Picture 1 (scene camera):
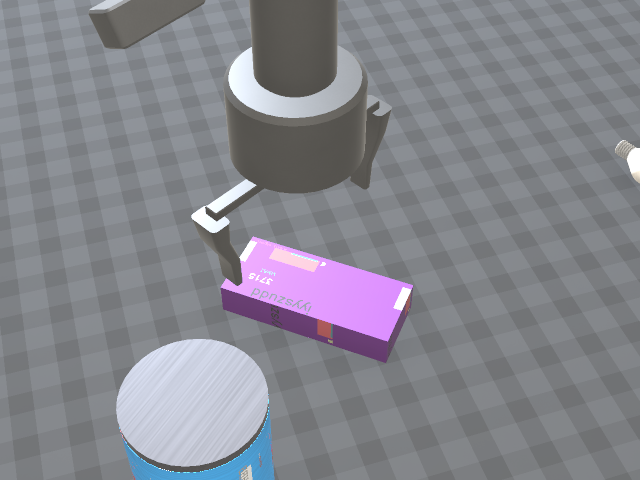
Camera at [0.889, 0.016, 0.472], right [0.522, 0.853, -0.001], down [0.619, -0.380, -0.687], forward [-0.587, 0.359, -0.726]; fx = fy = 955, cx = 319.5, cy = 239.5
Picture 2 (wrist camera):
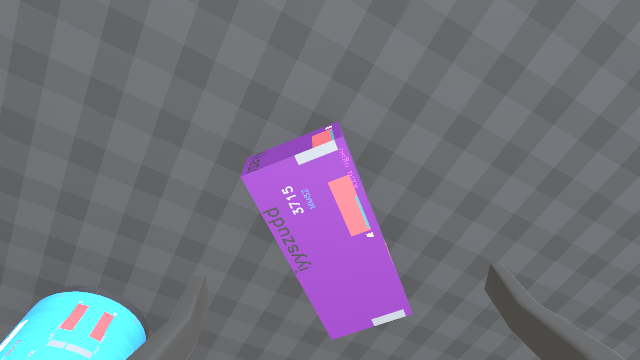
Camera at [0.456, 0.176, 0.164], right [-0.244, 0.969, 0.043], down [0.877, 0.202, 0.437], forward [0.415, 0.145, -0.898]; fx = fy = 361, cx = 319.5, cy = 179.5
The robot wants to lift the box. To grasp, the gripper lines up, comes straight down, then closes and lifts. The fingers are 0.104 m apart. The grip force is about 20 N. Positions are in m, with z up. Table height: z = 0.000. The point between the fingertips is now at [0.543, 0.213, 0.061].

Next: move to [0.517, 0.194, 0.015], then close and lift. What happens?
It's held firmly, and lifts cleanly.

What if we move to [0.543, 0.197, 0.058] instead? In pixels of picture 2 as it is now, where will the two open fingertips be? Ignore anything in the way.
[163, 277] and [444, 266]

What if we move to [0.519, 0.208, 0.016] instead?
[224, 178] and [453, 170]

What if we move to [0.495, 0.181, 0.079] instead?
[84, 179] and [485, 167]

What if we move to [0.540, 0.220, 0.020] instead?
[243, 226] and [462, 218]

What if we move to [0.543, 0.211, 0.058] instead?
[203, 283] and [478, 272]

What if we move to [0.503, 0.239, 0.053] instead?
[300, 201] and [589, 191]

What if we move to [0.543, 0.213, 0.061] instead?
[205, 288] and [484, 277]
